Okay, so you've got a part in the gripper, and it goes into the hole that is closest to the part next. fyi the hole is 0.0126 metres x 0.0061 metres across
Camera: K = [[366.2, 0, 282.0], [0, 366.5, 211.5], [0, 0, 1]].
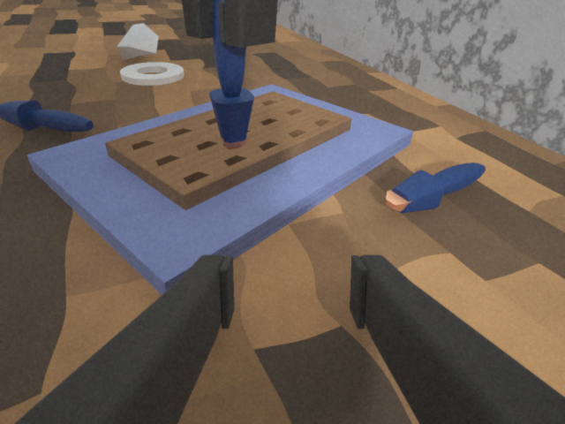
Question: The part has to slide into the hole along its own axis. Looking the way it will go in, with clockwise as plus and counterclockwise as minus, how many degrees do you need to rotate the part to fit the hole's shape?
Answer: -23°
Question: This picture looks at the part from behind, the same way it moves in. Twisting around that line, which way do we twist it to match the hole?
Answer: Counterclockwise.
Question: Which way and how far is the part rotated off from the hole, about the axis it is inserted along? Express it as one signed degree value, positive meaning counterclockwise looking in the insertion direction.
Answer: -23°
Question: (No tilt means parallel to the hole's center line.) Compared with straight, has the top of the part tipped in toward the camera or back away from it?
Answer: It has tipped 3 degrees in toward the camera.
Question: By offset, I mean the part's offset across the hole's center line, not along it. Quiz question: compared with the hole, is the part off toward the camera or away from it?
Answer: Away from it
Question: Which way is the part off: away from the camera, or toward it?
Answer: away
